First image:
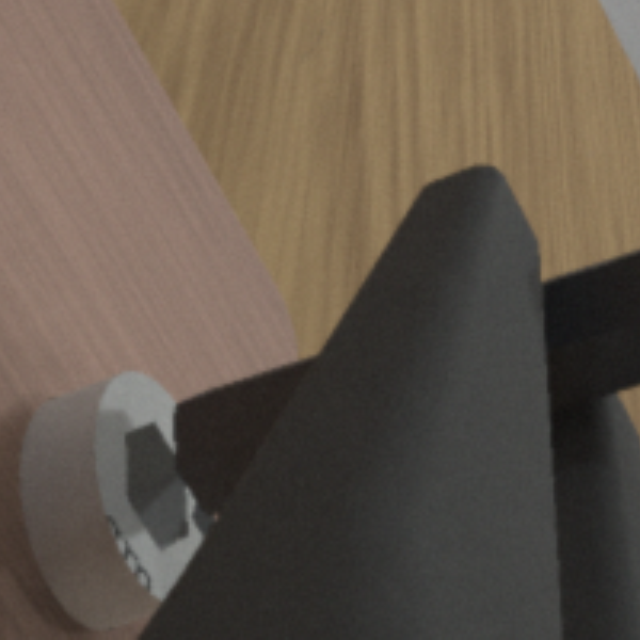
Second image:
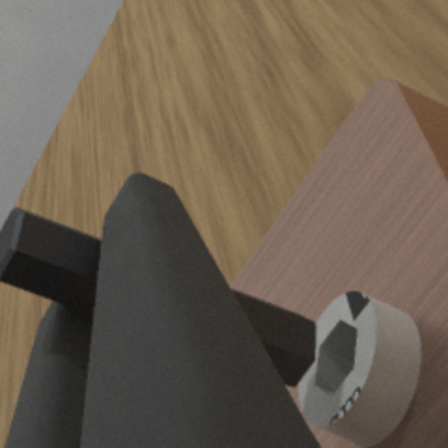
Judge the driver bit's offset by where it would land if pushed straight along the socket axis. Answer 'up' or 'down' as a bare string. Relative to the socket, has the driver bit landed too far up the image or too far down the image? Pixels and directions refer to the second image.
down
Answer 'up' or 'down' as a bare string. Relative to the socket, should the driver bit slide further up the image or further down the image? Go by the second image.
up
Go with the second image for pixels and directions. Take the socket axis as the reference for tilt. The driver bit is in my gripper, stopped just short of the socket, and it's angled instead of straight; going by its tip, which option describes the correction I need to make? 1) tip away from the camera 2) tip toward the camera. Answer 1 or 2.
2
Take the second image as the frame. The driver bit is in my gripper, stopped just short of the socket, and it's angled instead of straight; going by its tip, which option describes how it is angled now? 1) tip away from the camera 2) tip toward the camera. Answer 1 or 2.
1
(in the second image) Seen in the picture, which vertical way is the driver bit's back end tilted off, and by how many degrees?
Down, 3.3°
